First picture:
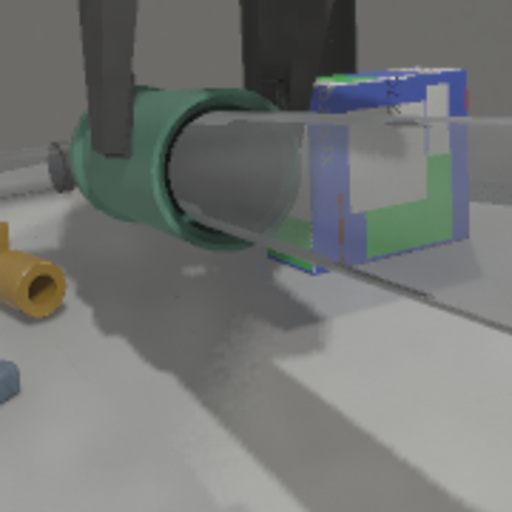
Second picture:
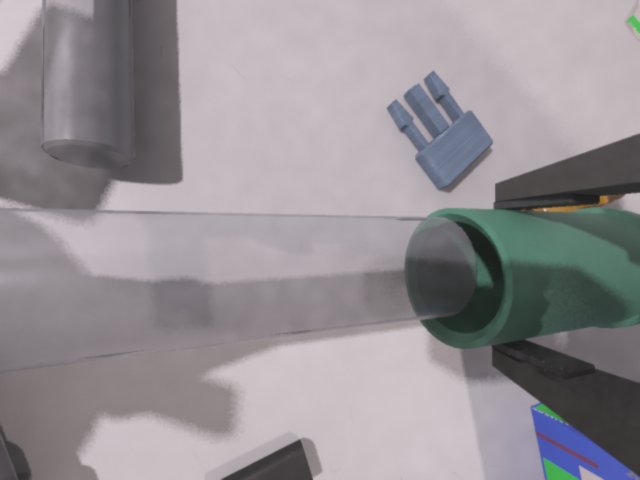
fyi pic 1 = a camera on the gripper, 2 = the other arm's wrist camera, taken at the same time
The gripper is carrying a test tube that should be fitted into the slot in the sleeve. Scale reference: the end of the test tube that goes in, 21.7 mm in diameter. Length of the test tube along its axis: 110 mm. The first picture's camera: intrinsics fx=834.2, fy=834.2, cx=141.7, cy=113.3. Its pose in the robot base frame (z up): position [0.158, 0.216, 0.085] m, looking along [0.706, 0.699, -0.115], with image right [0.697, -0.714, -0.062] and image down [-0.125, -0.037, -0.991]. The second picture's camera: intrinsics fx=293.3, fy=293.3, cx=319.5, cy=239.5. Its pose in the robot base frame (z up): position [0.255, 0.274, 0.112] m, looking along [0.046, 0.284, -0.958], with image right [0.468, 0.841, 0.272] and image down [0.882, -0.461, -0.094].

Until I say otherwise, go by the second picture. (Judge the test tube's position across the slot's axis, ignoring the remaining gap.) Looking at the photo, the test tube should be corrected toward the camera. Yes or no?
No
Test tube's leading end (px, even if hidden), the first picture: (221, 168)
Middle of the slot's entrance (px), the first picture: (229, 170)
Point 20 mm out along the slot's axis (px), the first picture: (279, 179)
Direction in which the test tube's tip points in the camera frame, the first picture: [-0.32, -0.02, 0.95]
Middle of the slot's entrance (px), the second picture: (446, 276)
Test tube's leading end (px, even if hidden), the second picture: (439, 265)
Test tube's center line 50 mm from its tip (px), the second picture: (195, 278)
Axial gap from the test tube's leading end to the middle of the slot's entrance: 2.5 mm
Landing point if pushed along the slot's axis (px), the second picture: (448, 265)
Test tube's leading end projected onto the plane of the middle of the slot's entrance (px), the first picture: (216, 167)
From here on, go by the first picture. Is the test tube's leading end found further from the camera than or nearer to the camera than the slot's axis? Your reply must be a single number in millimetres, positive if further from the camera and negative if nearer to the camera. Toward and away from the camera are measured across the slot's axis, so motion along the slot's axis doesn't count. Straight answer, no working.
-2.6
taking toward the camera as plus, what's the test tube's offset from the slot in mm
+2.6 mm
